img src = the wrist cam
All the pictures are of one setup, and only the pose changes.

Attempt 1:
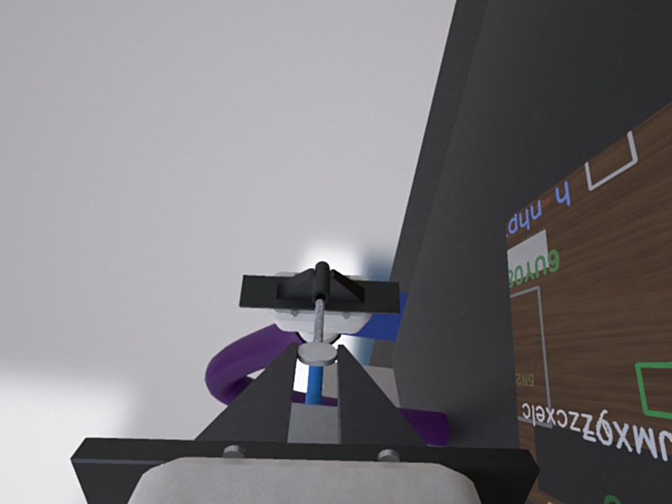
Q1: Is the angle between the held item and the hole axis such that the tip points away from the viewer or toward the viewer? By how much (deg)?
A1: 1 degree away
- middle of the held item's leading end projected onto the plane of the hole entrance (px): [320, 299]
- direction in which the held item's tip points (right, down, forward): [-0.02, -0.38, 0.92]

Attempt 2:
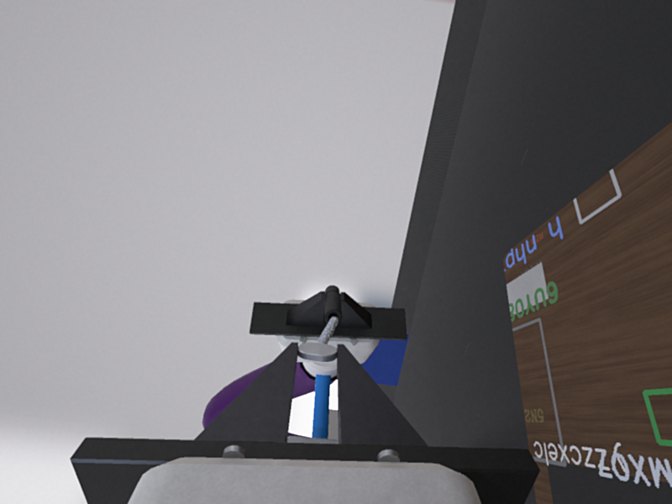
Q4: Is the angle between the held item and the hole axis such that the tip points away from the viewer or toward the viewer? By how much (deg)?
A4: 10 degrees away
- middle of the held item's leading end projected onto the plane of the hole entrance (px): [334, 313]
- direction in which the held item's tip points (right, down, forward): [0.17, -0.11, 0.98]

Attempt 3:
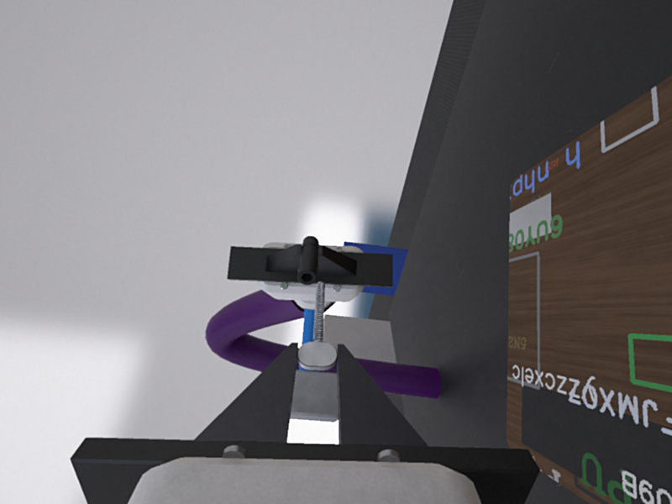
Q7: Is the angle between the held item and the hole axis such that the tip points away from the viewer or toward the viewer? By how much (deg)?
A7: 10 degrees toward
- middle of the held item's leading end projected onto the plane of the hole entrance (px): [320, 281]
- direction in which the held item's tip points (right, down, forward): [0.00, -0.66, 0.75]

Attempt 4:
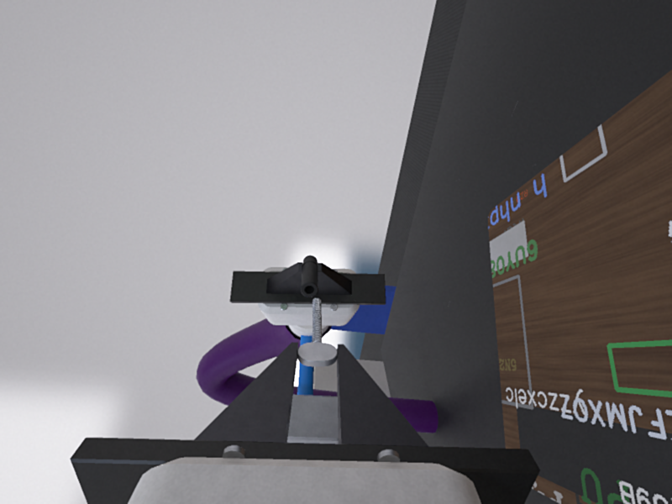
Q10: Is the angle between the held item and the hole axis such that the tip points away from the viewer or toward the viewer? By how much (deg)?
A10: 0 degrees
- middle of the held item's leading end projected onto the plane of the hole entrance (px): [316, 289]
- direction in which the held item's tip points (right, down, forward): [-0.06, -0.40, 0.91]
